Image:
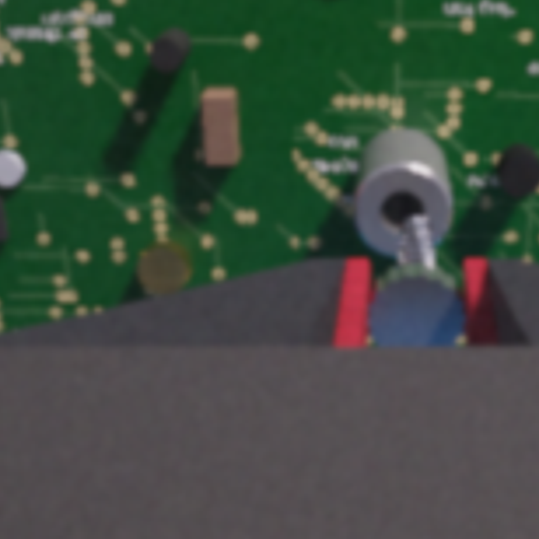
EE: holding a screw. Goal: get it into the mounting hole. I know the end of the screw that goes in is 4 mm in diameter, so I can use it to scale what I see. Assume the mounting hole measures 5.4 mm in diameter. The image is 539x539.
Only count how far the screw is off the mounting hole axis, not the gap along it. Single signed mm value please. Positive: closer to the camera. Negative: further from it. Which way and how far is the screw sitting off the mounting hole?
-2

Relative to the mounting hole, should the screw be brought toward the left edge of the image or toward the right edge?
It should be brought toward the left edge.
